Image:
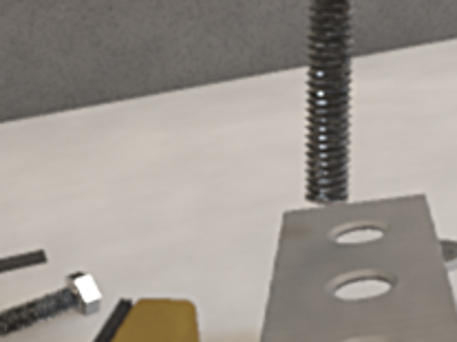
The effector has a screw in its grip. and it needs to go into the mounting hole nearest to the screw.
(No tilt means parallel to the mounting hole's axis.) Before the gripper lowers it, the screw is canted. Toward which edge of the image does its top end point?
Right
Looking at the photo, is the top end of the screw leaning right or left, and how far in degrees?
Right, 10°
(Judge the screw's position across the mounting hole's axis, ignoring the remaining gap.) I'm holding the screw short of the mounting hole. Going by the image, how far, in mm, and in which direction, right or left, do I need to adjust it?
6.0 mm, right
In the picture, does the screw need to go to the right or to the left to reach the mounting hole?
It needs to go to the right.
